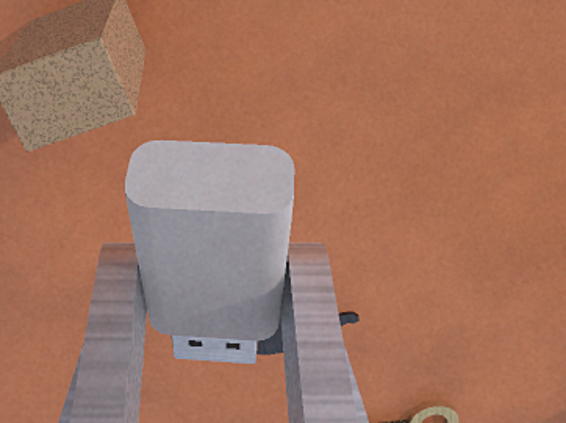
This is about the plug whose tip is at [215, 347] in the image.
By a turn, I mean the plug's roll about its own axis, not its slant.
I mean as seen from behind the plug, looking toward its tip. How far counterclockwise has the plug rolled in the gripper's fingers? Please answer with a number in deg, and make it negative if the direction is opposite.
-5
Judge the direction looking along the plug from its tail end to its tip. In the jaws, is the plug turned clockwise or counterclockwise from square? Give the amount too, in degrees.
clockwise, 5 degrees
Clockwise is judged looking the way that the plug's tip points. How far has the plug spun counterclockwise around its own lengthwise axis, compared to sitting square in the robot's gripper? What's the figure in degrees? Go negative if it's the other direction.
-5
